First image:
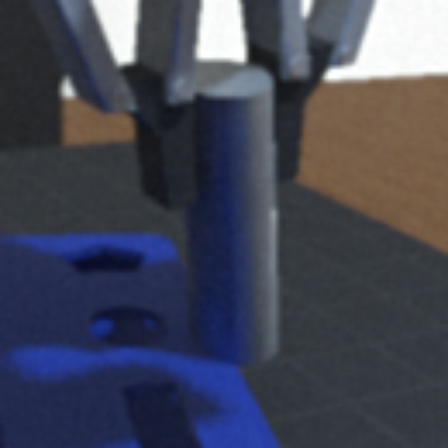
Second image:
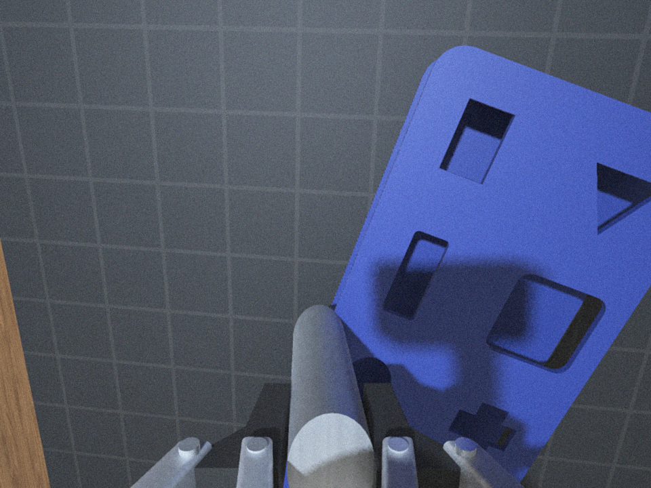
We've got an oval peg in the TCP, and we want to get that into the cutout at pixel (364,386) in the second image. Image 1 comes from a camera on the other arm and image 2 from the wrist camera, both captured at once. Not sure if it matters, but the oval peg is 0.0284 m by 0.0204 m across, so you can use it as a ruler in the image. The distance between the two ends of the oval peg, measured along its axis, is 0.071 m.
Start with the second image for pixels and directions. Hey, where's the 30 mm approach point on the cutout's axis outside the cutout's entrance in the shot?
[362, 440]
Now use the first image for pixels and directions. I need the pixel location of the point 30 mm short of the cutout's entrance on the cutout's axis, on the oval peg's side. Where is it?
[132, 216]
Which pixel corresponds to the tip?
[232, 336]
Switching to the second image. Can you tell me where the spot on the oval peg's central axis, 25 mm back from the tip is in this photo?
[321, 370]
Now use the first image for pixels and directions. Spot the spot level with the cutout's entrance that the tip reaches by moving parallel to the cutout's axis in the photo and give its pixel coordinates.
[232, 345]
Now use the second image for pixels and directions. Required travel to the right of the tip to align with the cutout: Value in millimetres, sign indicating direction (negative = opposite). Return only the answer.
20.5
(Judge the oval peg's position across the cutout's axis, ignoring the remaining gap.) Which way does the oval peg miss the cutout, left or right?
left
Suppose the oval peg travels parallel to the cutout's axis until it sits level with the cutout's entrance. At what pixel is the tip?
[319, 335]
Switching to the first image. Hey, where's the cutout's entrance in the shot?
[128, 326]
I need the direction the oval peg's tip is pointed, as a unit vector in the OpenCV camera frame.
[0.03, 0.94, 0.35]
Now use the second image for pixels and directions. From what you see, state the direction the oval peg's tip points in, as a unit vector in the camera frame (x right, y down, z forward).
[-0.06, -0.19, 0.98]
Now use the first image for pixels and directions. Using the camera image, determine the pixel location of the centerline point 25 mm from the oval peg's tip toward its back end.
[229, 249]
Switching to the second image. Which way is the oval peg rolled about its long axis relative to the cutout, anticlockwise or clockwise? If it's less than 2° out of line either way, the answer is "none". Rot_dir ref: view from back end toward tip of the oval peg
anticlockwise
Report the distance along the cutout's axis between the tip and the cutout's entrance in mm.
2.4 mm
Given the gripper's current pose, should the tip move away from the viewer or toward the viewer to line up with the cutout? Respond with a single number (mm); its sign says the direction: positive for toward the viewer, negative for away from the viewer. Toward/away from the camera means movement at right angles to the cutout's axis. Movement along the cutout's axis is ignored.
-20.4
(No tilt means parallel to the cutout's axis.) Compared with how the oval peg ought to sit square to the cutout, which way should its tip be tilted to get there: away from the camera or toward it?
Toward it
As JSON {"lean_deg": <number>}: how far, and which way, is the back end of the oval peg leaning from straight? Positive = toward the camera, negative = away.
{"lean_deg": 7}
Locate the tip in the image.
[319, 338]
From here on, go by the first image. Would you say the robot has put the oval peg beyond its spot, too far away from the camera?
No
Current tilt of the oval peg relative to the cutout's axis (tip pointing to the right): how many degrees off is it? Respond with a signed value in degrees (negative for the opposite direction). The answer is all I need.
5
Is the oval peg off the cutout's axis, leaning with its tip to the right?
yes
